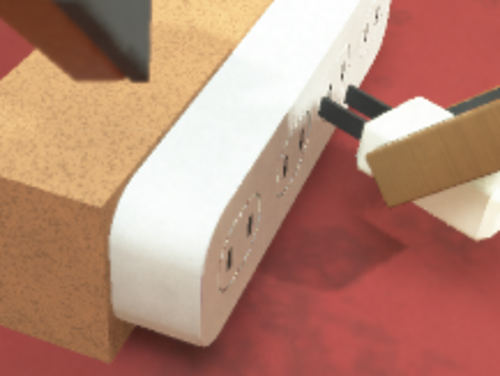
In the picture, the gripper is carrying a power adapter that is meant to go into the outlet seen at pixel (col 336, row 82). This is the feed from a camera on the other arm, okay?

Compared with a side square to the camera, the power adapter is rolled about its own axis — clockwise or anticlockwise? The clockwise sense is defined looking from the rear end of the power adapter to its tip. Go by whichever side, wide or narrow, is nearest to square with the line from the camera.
Anticlockwise
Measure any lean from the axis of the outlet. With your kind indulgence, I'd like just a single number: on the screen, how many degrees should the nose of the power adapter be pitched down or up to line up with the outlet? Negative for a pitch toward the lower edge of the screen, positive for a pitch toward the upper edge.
-12.7°
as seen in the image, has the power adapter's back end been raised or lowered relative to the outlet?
it's been lowered.
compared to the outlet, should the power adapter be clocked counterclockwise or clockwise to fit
counterclockwise
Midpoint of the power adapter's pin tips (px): (333, 99)
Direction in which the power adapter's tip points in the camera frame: [-0.79, -0.44, 0.43]
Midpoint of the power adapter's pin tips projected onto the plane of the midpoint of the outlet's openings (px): (322, 95)
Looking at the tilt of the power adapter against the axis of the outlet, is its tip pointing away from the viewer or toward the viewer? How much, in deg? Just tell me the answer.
Away, 15.8°
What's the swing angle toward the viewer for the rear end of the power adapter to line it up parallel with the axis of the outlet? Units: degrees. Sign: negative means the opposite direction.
-15.8
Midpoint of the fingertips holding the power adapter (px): (419, 154)
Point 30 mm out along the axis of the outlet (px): (429, 108)
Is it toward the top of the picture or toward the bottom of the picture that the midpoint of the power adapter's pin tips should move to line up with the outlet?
Up
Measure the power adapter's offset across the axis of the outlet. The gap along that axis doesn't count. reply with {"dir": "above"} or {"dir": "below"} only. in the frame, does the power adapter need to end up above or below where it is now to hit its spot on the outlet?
{"dir": "above"}
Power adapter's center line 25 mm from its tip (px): (401, 138)
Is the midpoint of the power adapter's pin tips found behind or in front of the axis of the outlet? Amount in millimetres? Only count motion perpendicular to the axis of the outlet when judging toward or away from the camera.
Unclear from this view: probably between 26.0 mm in front and 11.0 mm in front. I'd look again from closer, or from another side.
